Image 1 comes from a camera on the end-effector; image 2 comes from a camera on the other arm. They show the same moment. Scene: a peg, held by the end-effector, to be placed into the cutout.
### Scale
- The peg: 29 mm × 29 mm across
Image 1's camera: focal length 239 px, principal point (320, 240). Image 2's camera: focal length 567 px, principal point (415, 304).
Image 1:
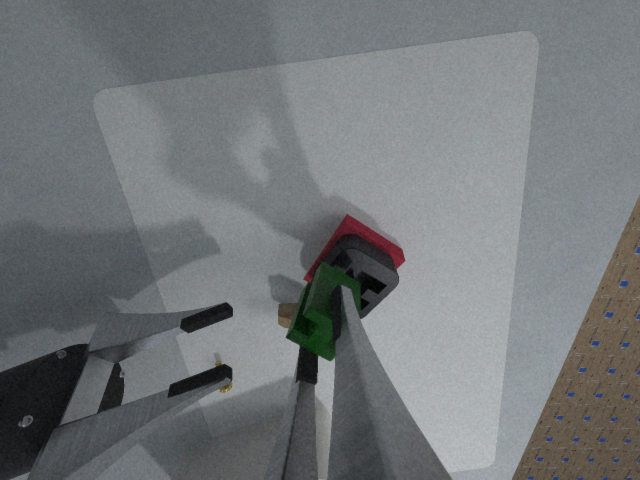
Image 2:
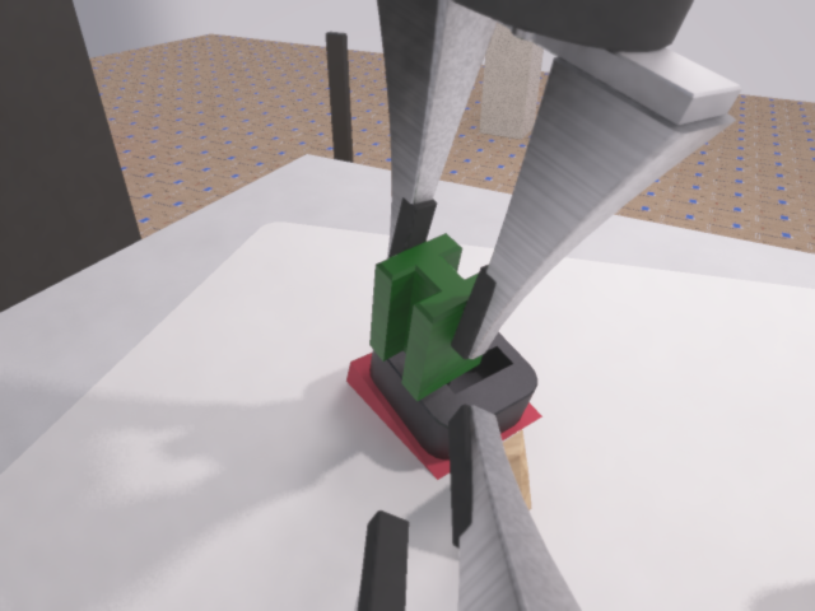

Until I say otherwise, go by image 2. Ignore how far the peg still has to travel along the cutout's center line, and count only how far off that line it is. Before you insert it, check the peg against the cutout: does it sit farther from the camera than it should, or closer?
Closer

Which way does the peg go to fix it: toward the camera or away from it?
Away from the camera, 17.7 mm.

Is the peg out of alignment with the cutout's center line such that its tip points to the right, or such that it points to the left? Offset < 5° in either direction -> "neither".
neither

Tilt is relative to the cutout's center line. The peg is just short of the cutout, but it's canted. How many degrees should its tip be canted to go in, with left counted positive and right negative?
+2°

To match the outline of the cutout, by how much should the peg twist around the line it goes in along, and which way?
Clockwise, 3°.

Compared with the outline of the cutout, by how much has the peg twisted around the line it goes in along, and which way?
Anticlockwise, 3°.

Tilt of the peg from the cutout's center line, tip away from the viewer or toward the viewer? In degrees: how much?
3° away

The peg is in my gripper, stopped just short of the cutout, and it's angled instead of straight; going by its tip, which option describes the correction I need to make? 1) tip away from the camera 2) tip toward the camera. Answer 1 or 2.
2
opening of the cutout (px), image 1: (357, 289)
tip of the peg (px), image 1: (330, 285)
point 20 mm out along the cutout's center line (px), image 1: (358, 308)
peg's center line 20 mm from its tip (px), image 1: (326, 305)
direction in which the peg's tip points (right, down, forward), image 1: [0.15, -0.44, 0.89]
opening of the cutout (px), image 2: (461, 351)
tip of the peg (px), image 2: (423, 356)
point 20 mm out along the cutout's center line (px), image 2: (472, 317)
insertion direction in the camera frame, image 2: [-0.15, 0.69, 0.71]
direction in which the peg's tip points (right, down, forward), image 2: [-0.10, 0.66, 0.74]
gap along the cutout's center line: 11.3 mm
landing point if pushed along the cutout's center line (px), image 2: (419, 374)
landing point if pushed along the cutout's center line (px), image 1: (331, 275)

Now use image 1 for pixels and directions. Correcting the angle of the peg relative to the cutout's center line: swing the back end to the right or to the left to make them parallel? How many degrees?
3° right

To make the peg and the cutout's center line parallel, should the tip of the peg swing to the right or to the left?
left
